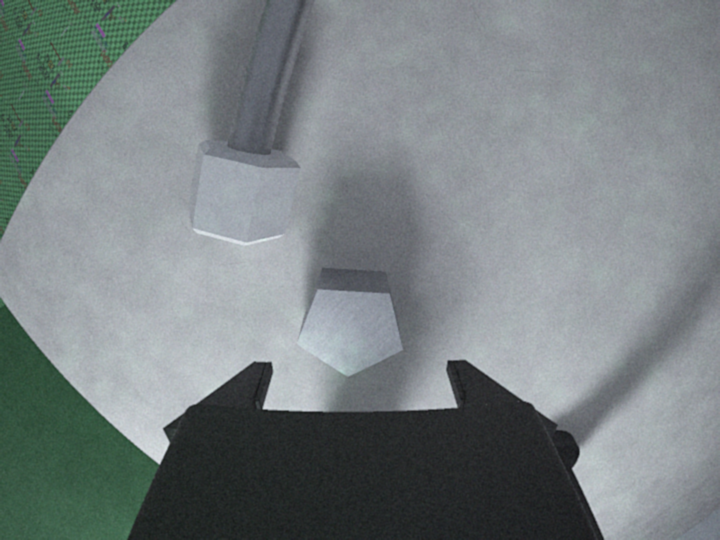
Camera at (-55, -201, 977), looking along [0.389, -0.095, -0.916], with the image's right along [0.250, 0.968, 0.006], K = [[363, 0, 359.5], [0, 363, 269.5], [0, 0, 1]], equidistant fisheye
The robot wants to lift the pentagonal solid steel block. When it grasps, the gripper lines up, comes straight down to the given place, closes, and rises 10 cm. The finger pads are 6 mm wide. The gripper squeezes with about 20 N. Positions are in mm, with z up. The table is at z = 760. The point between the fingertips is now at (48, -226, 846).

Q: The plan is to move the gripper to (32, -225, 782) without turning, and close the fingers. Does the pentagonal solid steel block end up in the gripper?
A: No
